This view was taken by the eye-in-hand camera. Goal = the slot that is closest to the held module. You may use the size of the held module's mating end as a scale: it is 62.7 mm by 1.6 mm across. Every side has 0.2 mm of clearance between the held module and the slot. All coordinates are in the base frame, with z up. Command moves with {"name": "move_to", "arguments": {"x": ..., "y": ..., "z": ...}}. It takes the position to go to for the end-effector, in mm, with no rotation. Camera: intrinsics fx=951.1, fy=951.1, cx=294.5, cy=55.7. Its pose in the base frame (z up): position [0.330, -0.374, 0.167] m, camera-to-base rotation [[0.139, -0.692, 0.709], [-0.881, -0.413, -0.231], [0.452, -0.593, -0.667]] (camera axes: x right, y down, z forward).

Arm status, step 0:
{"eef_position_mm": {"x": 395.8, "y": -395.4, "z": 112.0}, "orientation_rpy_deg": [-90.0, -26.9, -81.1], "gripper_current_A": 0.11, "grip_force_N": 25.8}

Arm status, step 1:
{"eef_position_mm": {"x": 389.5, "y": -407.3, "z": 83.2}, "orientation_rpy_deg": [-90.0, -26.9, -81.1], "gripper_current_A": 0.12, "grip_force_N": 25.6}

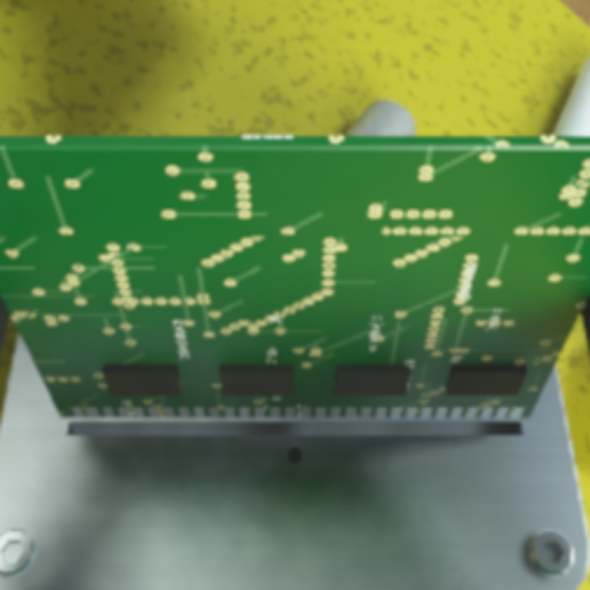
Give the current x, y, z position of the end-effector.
{"x": 389.5, "y": -407.3, "z": 83.2}
